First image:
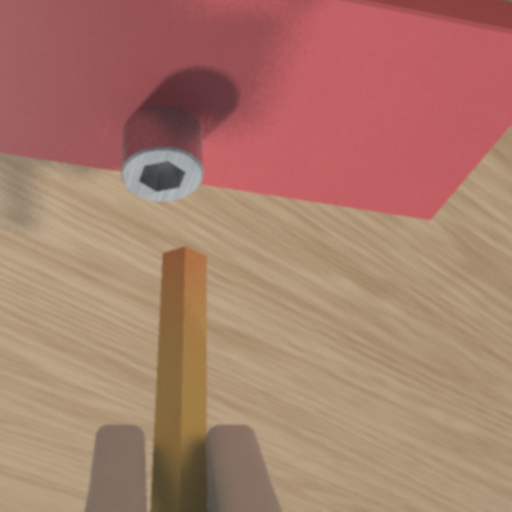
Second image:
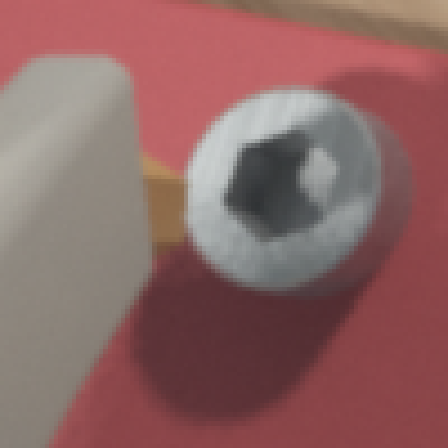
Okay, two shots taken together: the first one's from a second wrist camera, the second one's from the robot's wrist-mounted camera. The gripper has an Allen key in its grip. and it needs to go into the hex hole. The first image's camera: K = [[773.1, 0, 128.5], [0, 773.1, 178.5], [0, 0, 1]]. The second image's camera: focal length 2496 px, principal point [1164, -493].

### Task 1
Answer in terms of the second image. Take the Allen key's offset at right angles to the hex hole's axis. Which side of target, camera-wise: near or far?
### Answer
Far.

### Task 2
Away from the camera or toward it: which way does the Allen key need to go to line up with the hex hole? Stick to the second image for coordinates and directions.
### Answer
toward

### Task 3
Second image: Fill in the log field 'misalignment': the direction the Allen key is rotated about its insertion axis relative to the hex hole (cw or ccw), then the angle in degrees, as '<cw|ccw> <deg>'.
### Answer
ccw 12

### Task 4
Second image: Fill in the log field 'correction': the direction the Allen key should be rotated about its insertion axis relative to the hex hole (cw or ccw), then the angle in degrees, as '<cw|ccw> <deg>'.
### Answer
cw 12

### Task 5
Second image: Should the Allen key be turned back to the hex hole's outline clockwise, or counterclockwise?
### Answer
clockwise

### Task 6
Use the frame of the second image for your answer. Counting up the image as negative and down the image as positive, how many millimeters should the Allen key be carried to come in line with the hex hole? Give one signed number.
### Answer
-4 mm

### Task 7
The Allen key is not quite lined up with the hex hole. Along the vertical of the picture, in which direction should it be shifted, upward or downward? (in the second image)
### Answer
Upward
